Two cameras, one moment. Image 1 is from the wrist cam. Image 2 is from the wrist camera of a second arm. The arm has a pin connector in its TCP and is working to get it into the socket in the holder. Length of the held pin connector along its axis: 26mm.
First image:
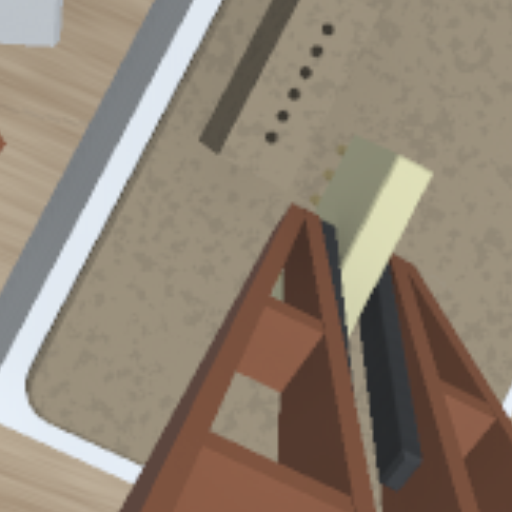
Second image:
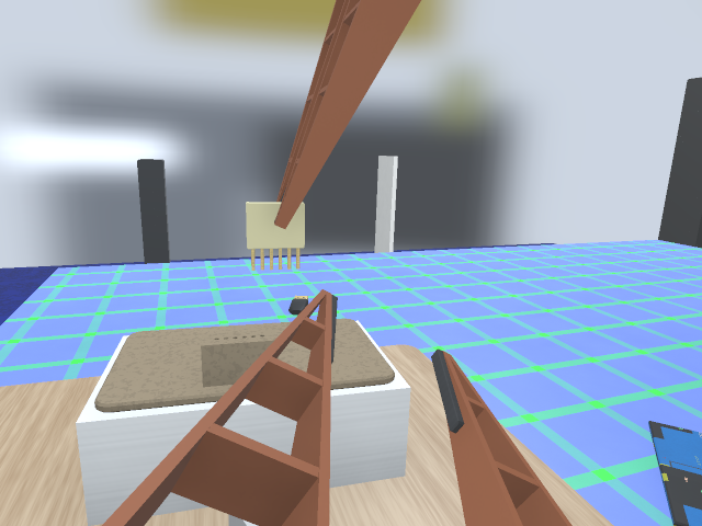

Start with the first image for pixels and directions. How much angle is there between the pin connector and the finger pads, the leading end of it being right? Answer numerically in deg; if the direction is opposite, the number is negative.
0

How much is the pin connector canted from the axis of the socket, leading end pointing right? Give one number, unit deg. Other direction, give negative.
0

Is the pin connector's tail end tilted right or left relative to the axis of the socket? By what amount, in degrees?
0 deg

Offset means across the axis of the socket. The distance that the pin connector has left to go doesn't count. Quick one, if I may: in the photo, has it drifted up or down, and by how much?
Down, 13.7 mm

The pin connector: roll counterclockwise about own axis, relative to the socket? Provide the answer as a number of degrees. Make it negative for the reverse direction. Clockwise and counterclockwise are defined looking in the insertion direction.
0

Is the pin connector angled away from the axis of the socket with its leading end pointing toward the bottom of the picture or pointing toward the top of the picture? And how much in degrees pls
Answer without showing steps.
0 deg
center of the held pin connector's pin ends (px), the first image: (309, 212)
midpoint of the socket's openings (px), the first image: (299, 83)
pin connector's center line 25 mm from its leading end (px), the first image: (365, 253)
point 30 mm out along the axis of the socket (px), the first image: (357, 104)
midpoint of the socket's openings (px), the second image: (239, 337)
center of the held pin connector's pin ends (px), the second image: (275, 269)
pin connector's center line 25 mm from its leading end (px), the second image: (275, 206)
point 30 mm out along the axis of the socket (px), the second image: (237, 263)
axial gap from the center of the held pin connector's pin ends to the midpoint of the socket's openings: 26.8 mm
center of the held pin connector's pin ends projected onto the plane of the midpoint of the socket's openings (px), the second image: (276, 332)
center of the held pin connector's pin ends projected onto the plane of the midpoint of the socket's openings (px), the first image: (263, 179)

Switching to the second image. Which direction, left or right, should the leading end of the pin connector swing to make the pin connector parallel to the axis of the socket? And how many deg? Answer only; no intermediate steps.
0 deg

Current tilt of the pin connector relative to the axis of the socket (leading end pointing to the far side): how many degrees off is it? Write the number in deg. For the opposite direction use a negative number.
0
